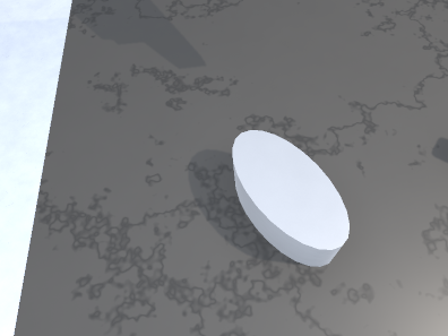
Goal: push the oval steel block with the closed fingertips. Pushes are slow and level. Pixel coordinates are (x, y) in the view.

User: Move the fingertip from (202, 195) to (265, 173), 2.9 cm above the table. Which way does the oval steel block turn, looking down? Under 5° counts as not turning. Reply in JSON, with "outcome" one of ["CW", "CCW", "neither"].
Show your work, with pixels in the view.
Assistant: In the view, it goes mostly right.
The center of mass is at (285, 198). Projected to the push's height, it's at (286, 191).
The push's line passes above the center of mass.
Pushing right, above the center of mass, turns it clockwise.
Answer: {"outcome": "CW"}
